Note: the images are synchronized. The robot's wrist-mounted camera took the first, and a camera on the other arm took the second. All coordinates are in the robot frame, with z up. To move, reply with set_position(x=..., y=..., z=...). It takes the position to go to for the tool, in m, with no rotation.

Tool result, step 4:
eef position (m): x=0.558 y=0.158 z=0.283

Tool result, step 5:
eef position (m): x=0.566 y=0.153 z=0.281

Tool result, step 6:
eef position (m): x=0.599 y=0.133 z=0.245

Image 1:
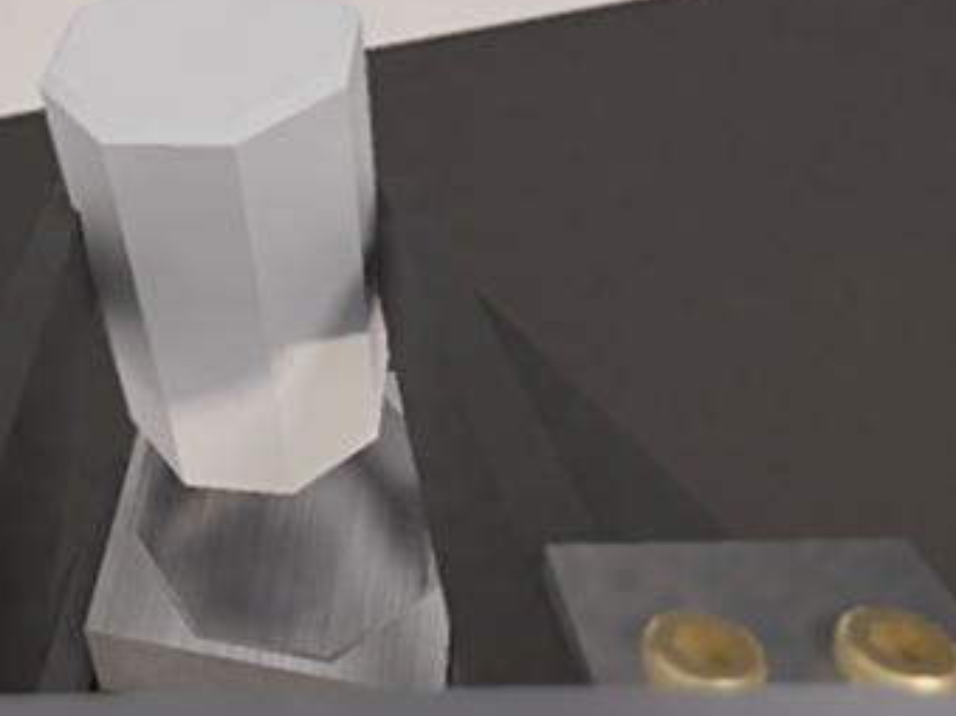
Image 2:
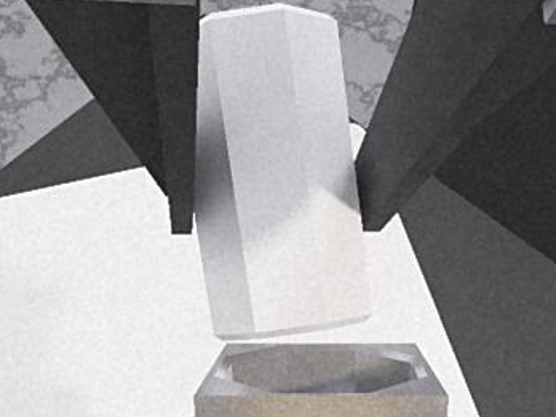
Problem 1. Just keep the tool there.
set_position(x=0.599, y=0.133, z=0.245)
